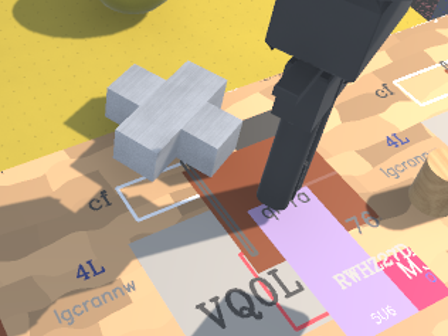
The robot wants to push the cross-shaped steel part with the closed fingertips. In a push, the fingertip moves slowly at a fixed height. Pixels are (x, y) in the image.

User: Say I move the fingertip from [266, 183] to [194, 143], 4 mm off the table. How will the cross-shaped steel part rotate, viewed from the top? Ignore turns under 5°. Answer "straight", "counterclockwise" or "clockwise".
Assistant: straight
